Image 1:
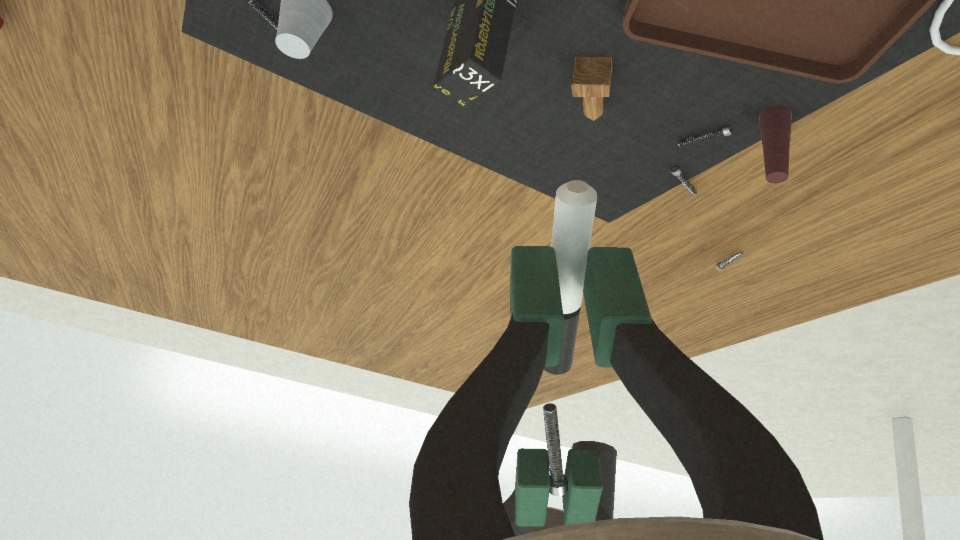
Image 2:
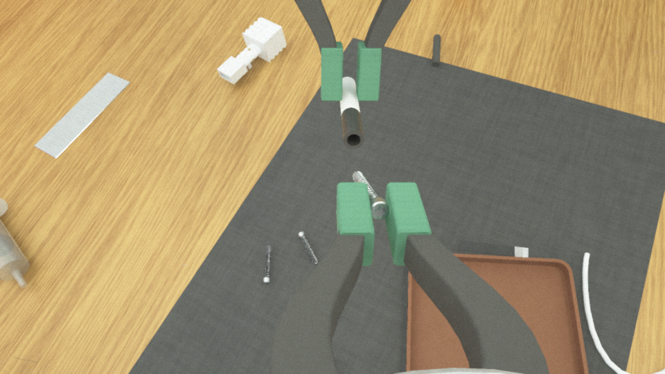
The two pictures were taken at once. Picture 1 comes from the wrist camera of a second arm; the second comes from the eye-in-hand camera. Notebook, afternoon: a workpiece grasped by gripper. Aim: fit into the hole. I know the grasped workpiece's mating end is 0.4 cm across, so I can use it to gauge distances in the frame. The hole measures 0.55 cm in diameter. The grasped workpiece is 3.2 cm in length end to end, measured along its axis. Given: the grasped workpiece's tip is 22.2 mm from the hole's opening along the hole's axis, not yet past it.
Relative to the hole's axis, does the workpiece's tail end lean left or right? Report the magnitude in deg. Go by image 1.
10° right

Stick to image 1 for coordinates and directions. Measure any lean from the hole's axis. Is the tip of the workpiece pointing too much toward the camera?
No

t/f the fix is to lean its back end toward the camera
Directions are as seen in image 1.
false

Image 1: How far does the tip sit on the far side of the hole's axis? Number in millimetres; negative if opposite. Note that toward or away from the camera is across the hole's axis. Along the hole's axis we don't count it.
+1.8

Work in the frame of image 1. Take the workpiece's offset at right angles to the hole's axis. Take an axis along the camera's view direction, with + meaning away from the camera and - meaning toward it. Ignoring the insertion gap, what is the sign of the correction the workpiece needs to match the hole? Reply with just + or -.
-

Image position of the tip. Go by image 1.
(549, 407)

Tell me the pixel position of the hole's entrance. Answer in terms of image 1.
(556, 361)

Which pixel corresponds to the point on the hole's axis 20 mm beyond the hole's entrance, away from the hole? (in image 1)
(550, 407)

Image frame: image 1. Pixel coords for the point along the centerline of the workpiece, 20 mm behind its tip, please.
(555, 460)

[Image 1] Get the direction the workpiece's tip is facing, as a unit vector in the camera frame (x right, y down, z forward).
[-0.13, -0.89, -0.44]

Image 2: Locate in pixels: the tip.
(357, 176)

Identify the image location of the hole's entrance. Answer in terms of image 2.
(353, 140)

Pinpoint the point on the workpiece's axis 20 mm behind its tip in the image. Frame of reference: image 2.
(370, 196)

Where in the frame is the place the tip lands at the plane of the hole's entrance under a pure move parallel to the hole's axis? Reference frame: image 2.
(353, 144)

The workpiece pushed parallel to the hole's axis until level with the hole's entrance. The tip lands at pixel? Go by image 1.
(555, 356)

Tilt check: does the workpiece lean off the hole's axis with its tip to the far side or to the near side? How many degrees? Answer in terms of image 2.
15° to the far side

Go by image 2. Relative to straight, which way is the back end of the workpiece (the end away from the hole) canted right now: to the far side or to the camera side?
Camera side
